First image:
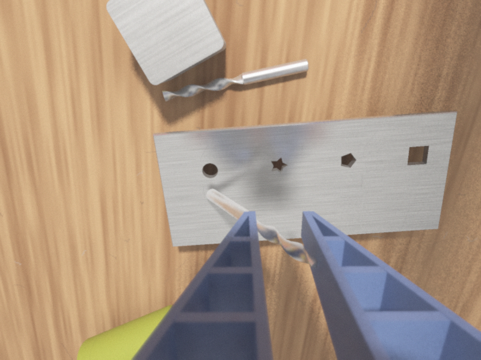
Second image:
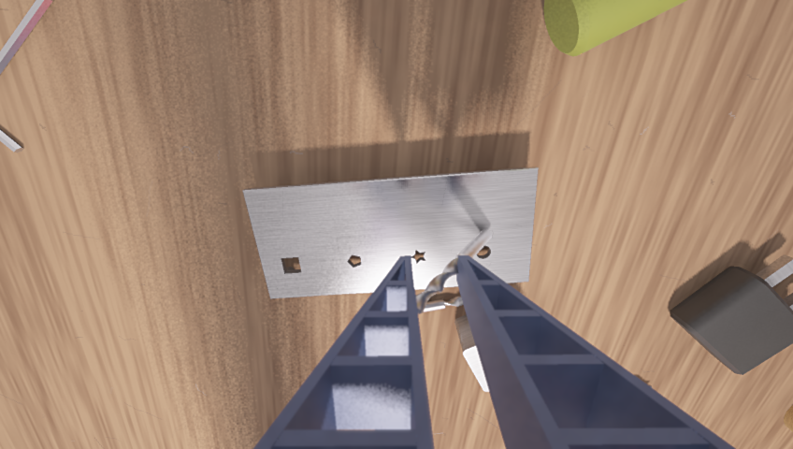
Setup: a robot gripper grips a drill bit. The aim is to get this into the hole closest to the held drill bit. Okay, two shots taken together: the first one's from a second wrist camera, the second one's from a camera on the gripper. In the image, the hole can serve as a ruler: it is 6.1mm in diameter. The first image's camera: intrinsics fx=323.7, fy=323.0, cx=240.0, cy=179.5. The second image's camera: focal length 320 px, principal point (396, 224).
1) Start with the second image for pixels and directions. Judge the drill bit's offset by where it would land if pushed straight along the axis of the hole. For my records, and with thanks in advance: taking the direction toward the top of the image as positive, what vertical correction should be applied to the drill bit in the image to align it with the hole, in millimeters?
-8.8 mm
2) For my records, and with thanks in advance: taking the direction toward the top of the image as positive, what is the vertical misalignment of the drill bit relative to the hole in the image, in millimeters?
+8.8 mm
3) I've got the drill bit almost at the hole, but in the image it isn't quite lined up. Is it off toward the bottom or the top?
top
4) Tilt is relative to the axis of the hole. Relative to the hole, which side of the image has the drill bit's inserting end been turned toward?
Right
